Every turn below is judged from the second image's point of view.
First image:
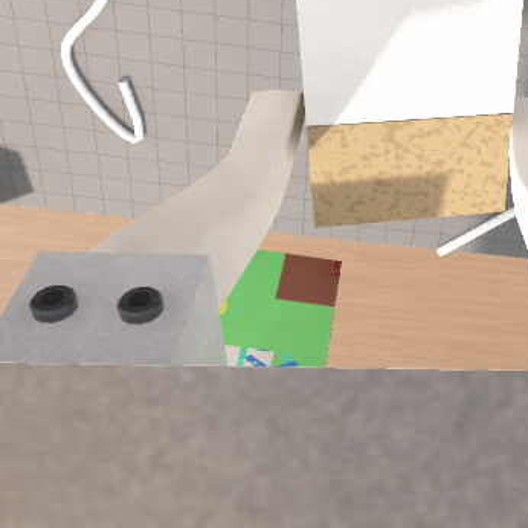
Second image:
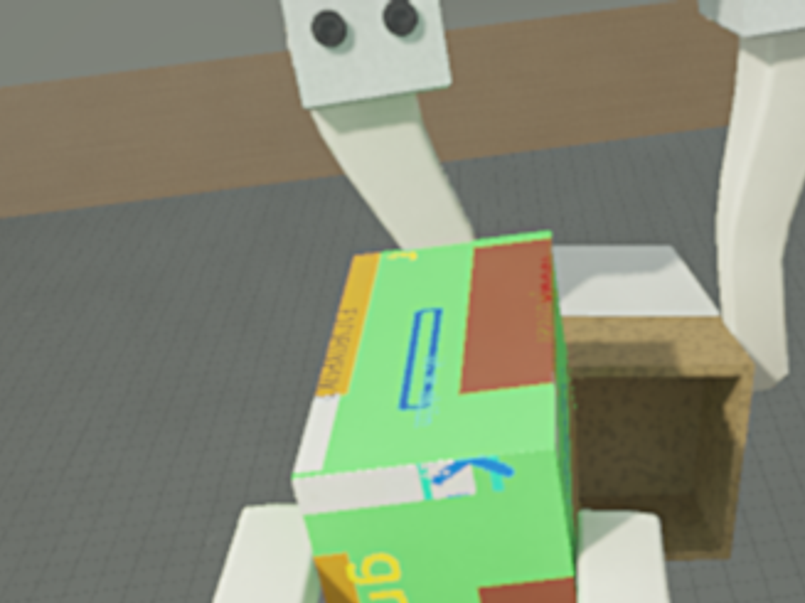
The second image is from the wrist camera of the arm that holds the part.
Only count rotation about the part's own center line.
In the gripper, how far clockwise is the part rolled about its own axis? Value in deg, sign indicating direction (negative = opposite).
-9.1
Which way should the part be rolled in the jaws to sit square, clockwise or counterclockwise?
Clockwise
